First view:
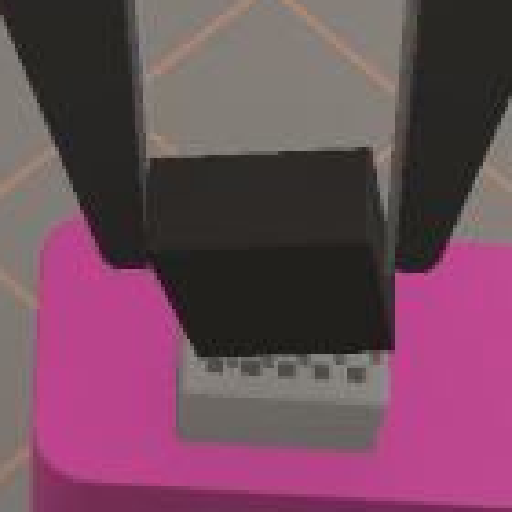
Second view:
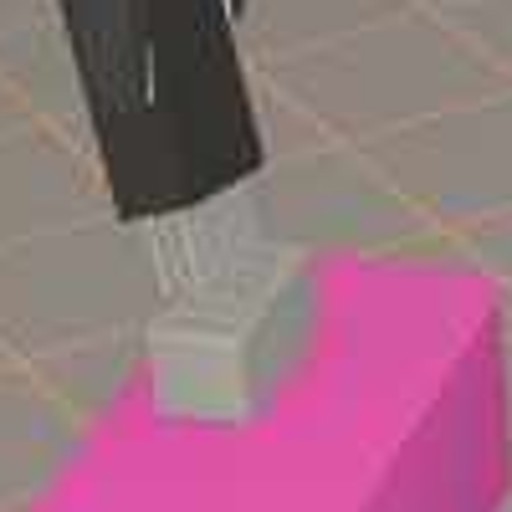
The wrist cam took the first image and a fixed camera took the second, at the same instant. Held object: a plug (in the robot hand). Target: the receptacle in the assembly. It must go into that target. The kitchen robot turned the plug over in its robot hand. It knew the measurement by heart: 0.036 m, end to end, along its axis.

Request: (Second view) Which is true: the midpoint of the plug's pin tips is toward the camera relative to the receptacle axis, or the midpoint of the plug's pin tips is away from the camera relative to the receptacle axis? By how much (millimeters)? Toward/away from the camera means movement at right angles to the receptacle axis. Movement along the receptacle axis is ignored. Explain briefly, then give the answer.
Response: The second view: tip at (215, 272), receptacle at (227, 287)
The first view: tip at (305, 343), receptacle at (286, 353)
Let g be the gap along the axis, d the offset away from the second view's camera, and s the offset to the right in the second view
s ≈ -1.0 mm
In the second view it looks 1.5 mm out along the axis: 0.88 g + 0.47 d = 1.5
In the first view it looks 1.7 mm across the axis (right is positive): -0.82 d - 0.57 s = 1.7
Solving: g = 2.4 mm, d = -1.4 mm
So: 1.4 mm toward

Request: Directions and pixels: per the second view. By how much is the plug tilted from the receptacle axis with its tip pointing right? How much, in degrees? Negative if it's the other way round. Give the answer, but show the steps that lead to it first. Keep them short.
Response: Tip at (215, 272)
20 mm back along its center line: (163, 79)
If it were straight, that would be at (192, 93)
The difference has a component of 27.8 px left
At about 10.18 px/mm, that's 27.8 / 10.18 = 2.7 mm
Its upper end leans asin(2.7 / 20) = 8° that way, so its tip points right
So: +8

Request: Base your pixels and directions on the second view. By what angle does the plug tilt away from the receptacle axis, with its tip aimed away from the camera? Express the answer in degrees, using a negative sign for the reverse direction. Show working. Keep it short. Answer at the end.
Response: If it were straight, the plug would be seen about 62° from end-on
It's seen about 81° from end-on
Its upper end leans 81 - 62 = 19° away from the camera, so its tip points toward the camera
So: -19
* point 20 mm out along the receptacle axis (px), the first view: (312, 228)
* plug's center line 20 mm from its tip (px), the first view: (280, 268)
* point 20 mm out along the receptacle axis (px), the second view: (204, 108)
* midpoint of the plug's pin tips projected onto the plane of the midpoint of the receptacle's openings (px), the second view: (218, 294)
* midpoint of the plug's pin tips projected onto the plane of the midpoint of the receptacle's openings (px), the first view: (302, 357)
